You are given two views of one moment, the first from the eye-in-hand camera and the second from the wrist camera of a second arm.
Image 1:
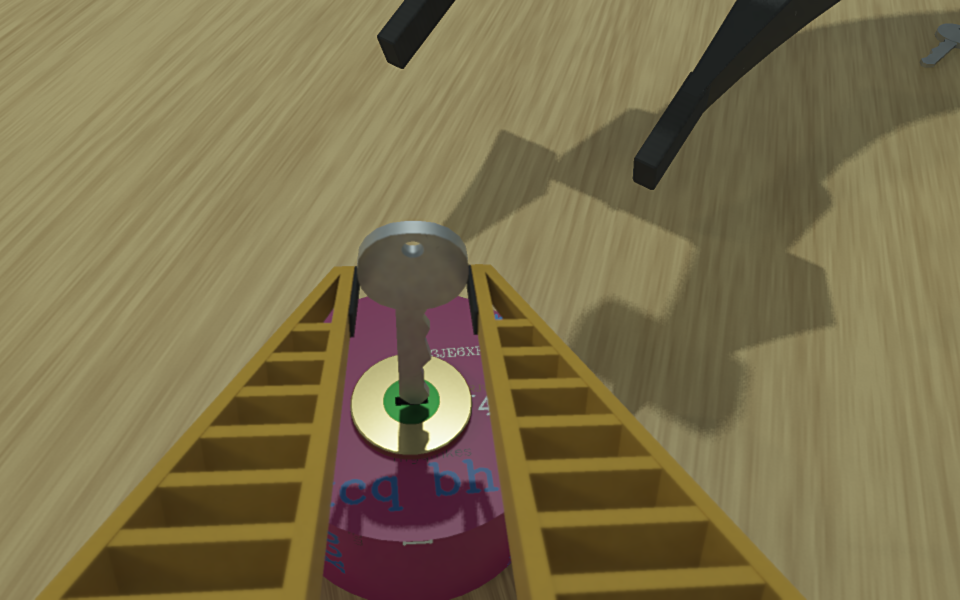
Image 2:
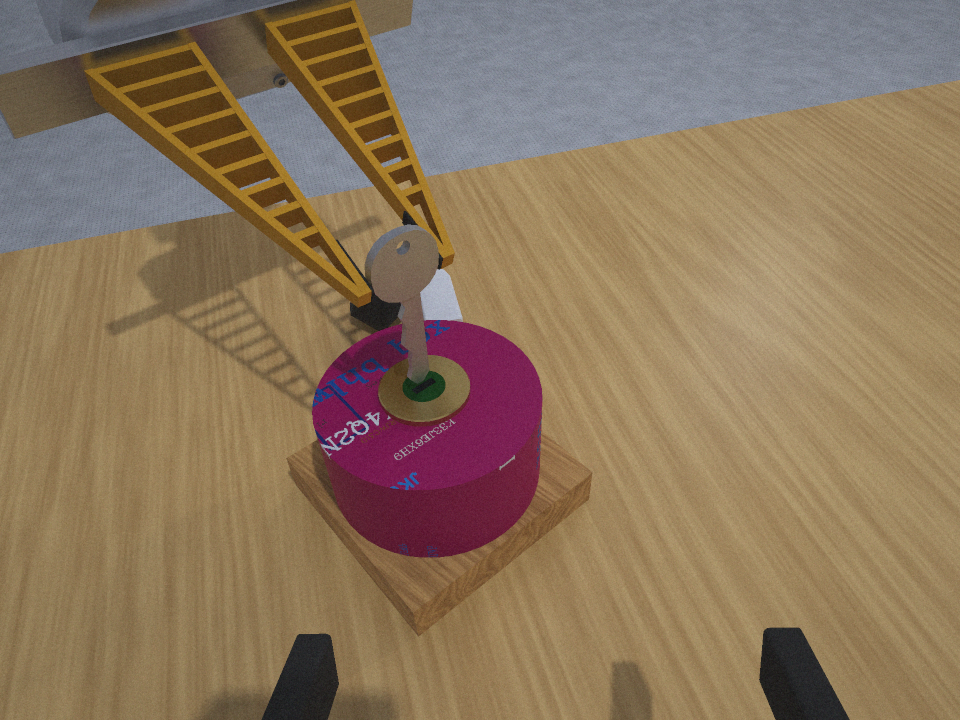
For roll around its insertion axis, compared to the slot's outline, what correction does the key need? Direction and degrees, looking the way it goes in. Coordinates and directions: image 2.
Counterclockwise 3°
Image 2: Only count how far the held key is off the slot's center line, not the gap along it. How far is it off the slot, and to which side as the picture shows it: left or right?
1 mm to the left
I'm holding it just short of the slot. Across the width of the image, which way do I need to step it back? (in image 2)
To the right.
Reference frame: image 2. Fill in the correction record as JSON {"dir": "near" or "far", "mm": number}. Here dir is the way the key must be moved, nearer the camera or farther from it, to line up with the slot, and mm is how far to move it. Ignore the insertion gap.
{"dir": "near", "mm": 1}
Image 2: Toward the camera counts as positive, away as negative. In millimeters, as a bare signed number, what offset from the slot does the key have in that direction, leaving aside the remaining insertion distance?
-1
